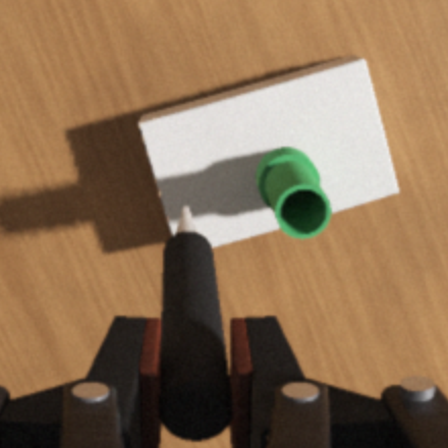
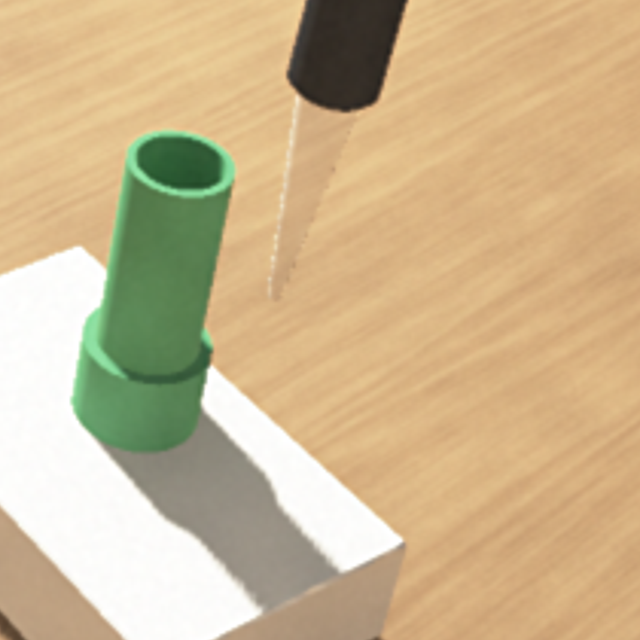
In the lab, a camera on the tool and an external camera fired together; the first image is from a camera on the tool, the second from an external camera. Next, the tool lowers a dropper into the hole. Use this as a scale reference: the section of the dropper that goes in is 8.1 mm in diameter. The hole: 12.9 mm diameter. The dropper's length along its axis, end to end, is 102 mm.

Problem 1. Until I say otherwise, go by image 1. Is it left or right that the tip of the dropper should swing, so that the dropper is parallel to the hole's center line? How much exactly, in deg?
right, 1°
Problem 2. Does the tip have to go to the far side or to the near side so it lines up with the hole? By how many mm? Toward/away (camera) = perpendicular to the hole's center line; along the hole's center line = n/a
far side, 9 mm
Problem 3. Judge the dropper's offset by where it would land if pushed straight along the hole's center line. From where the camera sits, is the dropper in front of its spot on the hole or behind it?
in front
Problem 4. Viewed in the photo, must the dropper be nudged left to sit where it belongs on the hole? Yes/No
No
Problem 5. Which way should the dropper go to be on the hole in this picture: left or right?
right
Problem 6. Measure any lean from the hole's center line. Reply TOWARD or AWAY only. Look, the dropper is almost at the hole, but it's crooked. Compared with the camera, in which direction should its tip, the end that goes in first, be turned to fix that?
AWAY
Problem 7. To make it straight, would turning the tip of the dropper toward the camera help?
No
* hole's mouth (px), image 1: x=303, y=211
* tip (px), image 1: x=185, y=209
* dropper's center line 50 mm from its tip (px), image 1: x=189, y=283
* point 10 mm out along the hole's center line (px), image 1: x=308, y=221
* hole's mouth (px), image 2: x=181, y=162
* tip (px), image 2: x=274, y=297
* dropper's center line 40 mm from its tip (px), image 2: x=347, y=32
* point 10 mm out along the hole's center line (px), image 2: x=192, y=104
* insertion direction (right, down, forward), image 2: [-0.08, 0.84, 0.54]
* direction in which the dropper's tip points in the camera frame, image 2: [-0.13, 0.86, 0.50]
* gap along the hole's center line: 2 mm
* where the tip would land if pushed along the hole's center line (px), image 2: x=271, y=310
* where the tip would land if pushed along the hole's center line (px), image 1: x=185, y=207
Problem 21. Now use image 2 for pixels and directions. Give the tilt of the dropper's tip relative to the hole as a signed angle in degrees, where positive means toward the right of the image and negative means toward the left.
-2°
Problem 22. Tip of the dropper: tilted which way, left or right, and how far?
2° to the left
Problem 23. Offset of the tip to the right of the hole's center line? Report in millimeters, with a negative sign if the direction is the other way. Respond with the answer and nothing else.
16
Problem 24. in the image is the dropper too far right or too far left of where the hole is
too far right
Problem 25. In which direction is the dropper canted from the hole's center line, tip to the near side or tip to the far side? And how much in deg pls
near side, 3°
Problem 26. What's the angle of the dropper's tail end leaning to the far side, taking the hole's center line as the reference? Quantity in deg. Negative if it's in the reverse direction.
3
